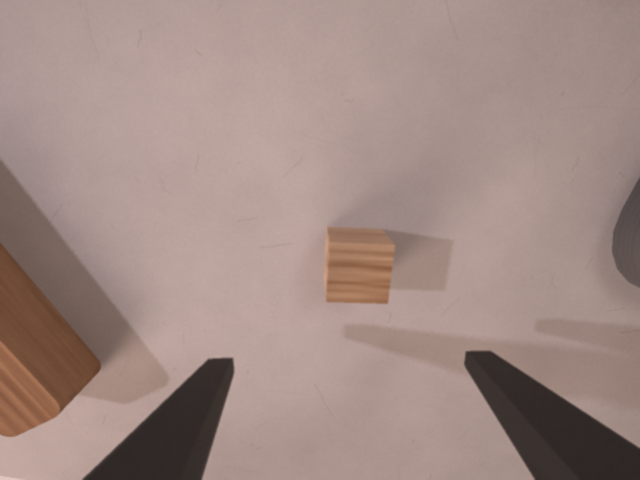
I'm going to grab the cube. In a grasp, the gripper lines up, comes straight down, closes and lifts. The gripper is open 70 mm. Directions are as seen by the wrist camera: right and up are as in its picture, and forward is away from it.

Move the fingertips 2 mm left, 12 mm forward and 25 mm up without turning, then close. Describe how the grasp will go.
It's held firmly, and lifts cleanly.
